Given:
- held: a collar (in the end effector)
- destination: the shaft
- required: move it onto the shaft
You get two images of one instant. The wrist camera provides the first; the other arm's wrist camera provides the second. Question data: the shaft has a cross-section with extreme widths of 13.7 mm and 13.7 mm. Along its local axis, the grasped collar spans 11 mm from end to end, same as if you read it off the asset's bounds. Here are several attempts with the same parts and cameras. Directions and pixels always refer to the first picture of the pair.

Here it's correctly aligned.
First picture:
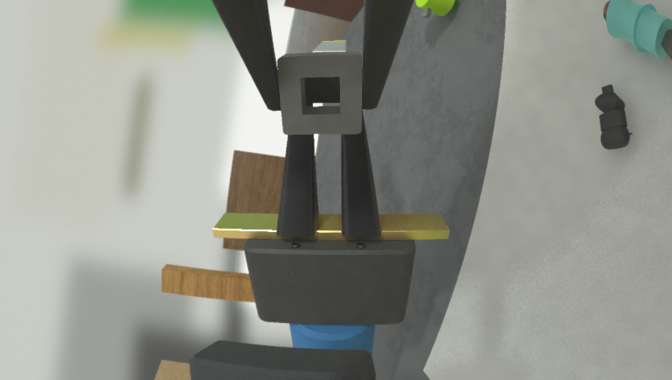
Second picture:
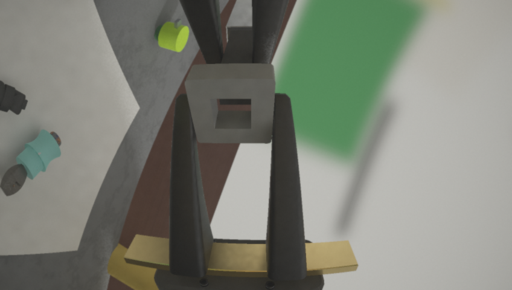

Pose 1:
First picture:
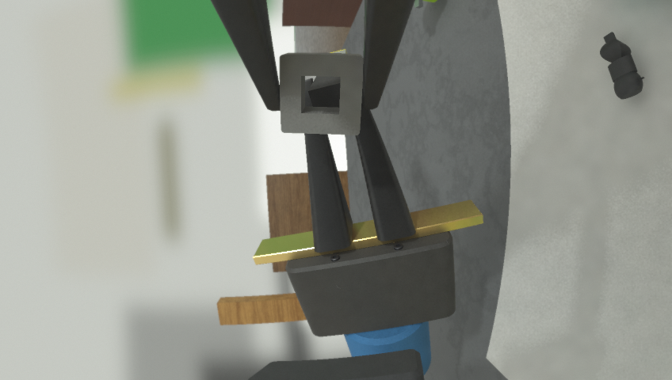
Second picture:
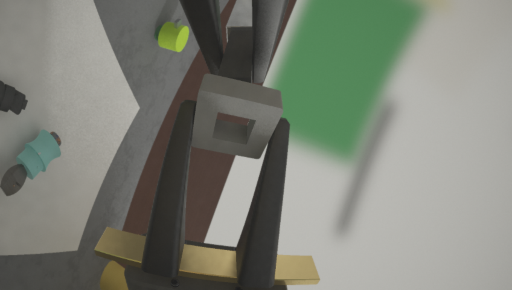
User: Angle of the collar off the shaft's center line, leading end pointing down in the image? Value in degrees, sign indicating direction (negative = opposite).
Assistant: +2

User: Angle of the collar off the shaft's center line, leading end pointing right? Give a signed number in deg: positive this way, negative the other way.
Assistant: 0

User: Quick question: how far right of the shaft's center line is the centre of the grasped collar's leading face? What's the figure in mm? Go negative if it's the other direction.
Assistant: -2

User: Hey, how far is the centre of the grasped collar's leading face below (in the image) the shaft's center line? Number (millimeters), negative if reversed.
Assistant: -6

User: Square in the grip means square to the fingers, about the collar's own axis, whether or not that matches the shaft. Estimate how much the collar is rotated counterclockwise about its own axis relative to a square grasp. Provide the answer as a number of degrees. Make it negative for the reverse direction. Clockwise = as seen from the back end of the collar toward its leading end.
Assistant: -3
